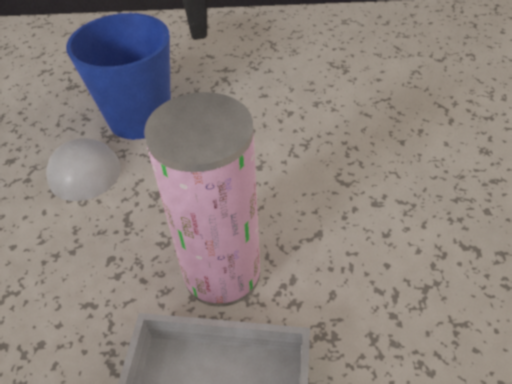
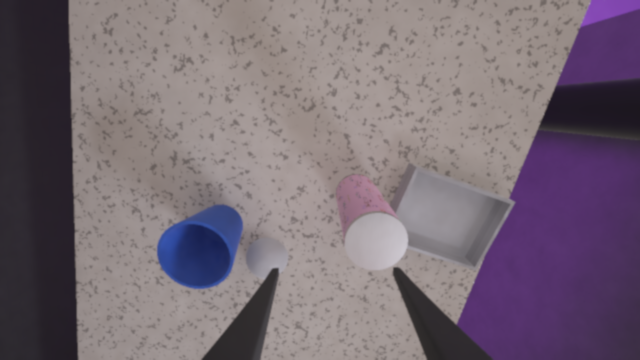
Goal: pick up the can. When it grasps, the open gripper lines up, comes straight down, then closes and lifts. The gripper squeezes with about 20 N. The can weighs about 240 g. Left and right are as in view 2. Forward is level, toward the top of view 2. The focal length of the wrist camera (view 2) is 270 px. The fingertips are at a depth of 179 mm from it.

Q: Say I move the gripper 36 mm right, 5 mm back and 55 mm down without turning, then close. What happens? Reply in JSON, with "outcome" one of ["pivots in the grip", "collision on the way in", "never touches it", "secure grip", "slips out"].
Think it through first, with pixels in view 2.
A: Open fingertips: [330, 239] and [418, 238]
Their height above the table: 128 mm
Way in: clear.
The fingers overlap it by 6 mm from their tips.
Width at the pads: 52 mm
Once gripped, the pads press on it head-on.
Weight: about 240 g
Center of mass: [363, 212], 0 mm horizontally from the middle of where it's gripped
The pads can hold that.
Answer: {"outcome": "secure grip"}
